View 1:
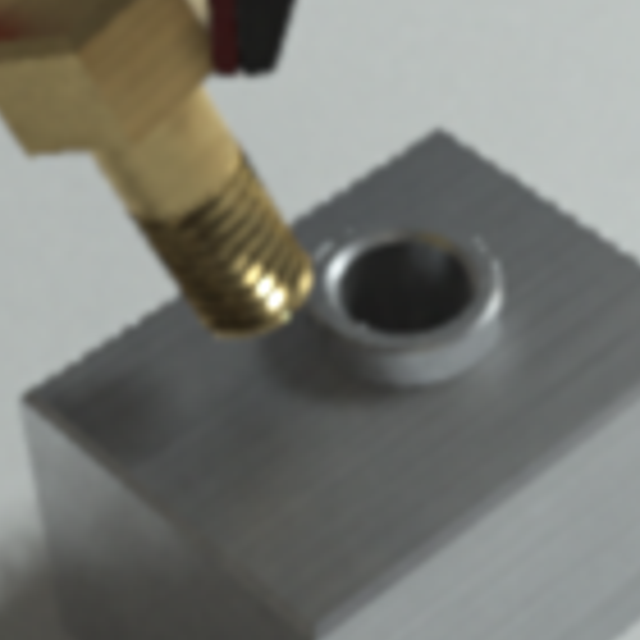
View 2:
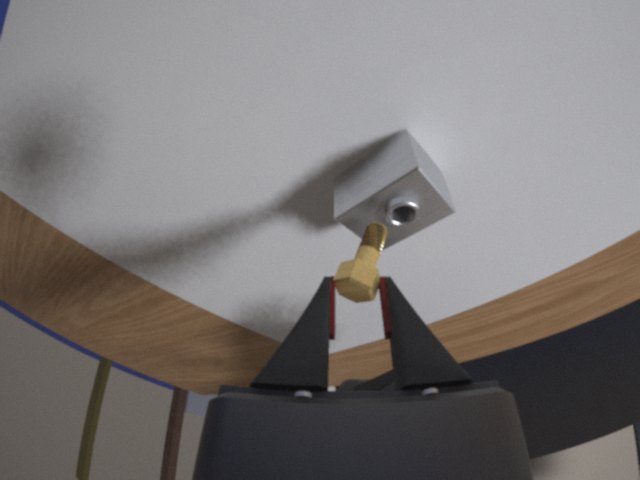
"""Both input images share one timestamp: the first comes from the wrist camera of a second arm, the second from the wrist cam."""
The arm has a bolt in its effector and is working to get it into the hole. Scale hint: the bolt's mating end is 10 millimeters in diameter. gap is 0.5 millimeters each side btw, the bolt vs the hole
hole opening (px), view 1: [403, 281]
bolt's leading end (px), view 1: [256, 294]
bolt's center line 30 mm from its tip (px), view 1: [78, 12]
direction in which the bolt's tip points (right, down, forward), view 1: [0.33, 0.64, 0.69]
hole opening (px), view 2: [403, 215]
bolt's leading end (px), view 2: [377, 229]
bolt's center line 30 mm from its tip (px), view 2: [356, 284]
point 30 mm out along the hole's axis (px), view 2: [413, 272]
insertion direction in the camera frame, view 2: [0.03, -0.77, 0.63]
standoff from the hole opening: 4.0 mm
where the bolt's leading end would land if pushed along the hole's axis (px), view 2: [376, 223]
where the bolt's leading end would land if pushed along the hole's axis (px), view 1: [260, 330]

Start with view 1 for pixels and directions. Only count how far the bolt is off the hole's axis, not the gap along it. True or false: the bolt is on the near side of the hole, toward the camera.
True

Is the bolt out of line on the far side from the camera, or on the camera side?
On the camera side, 4.5 mm.

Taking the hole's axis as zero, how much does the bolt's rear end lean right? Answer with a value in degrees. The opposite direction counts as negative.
-20.6

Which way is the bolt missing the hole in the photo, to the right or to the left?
It's missing it to the left.

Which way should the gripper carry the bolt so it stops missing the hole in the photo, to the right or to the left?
It should carry it to the right.

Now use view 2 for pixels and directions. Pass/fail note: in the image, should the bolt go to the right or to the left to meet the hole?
To the right
